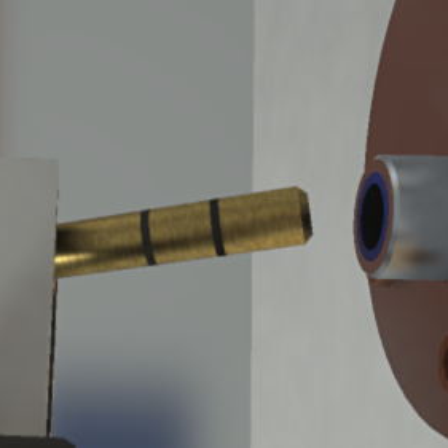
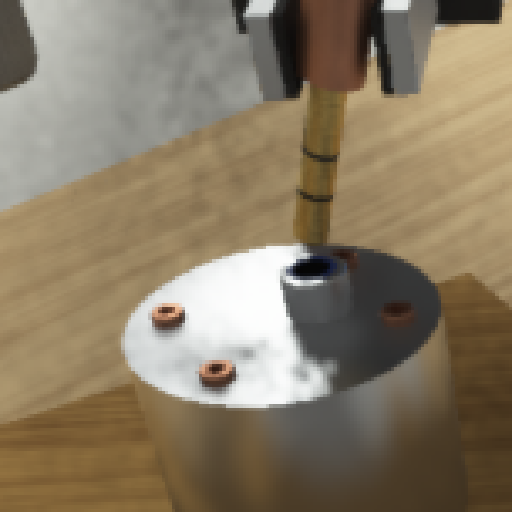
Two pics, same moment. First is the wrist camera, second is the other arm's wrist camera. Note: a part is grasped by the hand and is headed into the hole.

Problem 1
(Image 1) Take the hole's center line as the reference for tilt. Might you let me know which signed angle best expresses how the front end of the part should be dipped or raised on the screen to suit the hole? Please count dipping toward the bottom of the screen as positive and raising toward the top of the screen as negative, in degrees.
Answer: +10°

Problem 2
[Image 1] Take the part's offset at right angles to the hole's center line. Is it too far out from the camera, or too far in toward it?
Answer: Too far out from the camera, 1.3 mm.

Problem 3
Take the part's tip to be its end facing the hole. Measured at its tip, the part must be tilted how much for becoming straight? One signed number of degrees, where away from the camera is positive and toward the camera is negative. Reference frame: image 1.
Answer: +14°

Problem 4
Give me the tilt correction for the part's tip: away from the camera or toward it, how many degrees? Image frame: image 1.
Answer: Away from the camera, 14°

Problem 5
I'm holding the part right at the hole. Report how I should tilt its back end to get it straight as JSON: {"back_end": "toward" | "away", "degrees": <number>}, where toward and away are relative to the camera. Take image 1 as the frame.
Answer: {"back_end": "toward", "degrees": 14}
